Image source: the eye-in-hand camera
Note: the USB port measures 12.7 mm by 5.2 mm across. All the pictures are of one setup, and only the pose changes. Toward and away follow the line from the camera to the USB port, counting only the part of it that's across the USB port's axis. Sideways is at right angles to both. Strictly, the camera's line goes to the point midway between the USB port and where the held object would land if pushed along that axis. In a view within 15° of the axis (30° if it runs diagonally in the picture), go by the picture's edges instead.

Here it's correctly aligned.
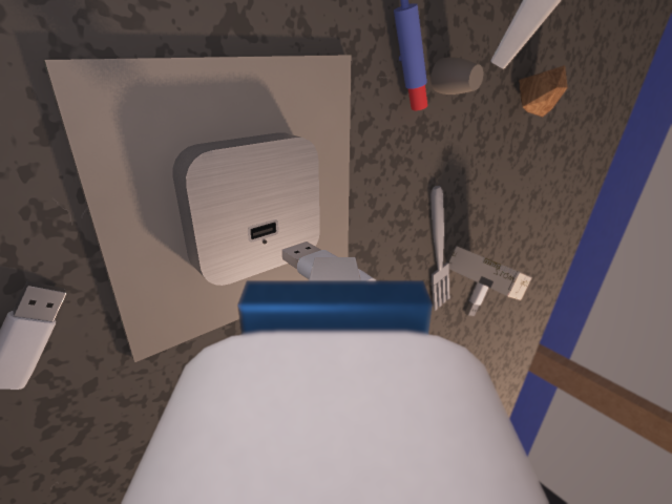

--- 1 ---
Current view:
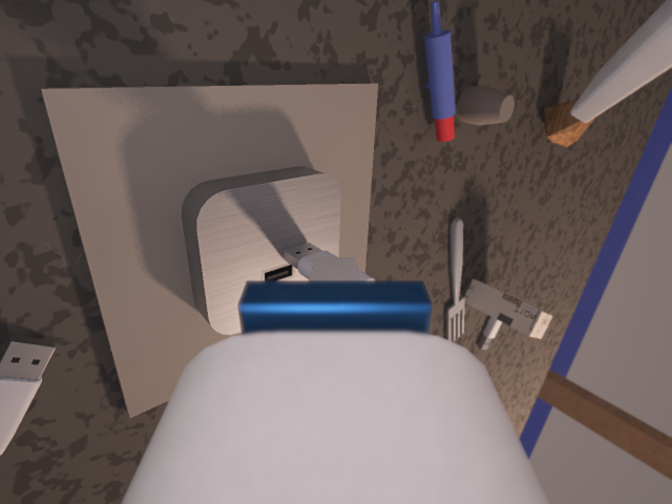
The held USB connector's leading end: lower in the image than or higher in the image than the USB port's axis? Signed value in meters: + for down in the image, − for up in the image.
-0.0115
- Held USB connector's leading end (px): (296, 251)
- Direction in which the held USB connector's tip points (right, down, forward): [-0.60, -0.34, 0.73]

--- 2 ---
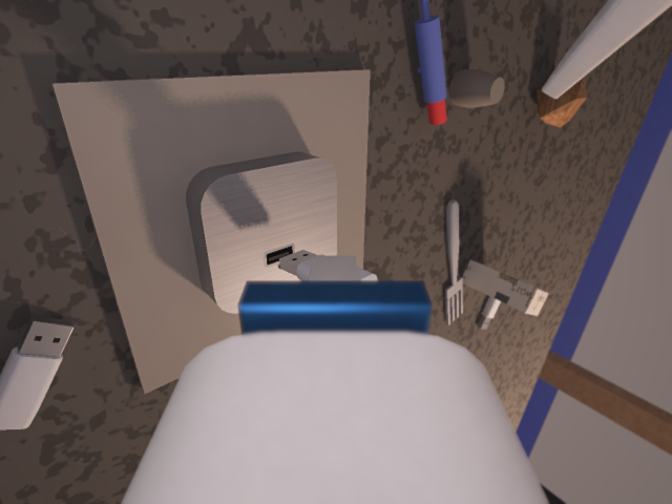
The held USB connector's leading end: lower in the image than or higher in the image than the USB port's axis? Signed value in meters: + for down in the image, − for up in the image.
-0.0015
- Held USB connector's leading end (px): (291, 259)
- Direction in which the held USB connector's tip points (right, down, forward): [-0.67, -0.23, 0.70]

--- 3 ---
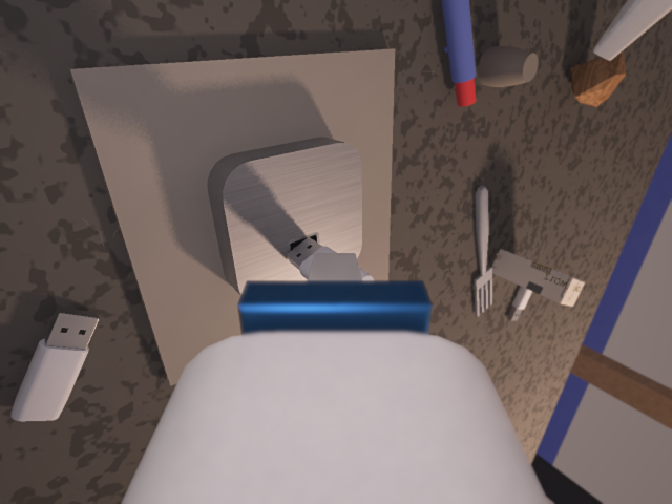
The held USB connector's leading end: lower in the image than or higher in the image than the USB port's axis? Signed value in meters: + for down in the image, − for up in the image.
0.0028
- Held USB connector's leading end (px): (299, 249)
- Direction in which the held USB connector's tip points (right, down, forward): [-0.56, -0.36, 0.75]

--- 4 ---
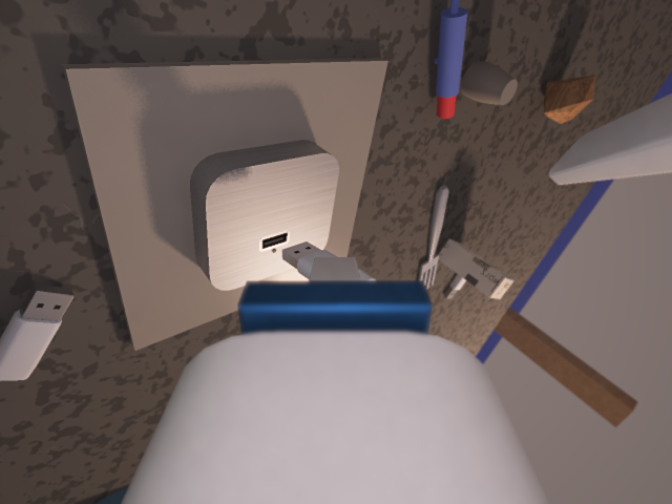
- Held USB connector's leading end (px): (294, 250)
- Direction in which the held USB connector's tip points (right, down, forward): [-0.63, -0.35, 0.69]

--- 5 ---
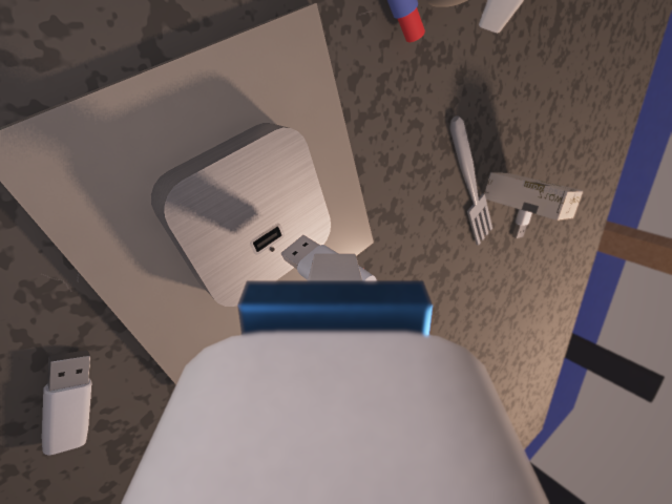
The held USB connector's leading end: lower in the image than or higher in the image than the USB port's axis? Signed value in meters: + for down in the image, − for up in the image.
-0.0028
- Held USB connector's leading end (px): (293, 247)
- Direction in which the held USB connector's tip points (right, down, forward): [-0.64, -0.39, 0.67]

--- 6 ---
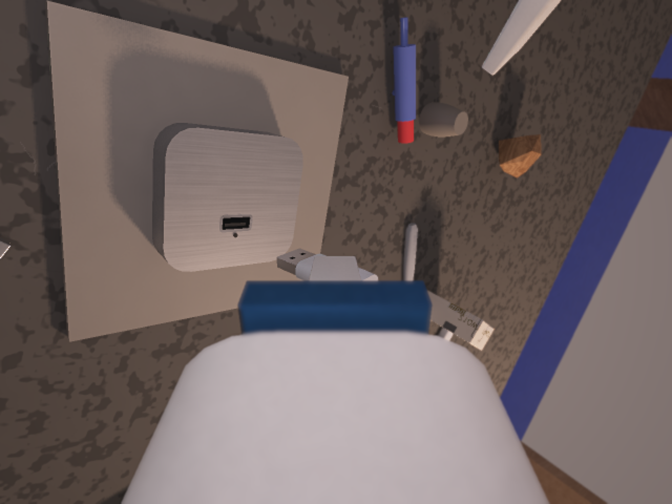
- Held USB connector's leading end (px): (288, 257)
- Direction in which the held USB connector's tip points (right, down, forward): [-0.72, -0.25, 0.65]

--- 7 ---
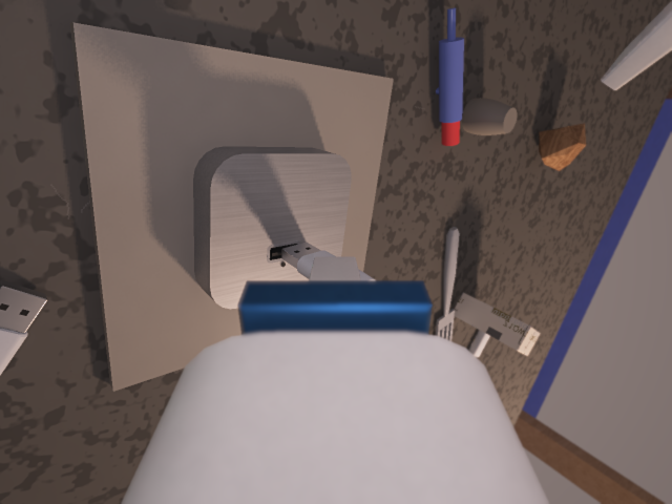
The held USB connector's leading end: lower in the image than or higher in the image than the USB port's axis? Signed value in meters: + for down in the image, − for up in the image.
-0.0026
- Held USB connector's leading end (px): (294, 250)
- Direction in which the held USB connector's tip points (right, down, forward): [-0.63, -0.35, 0.69]
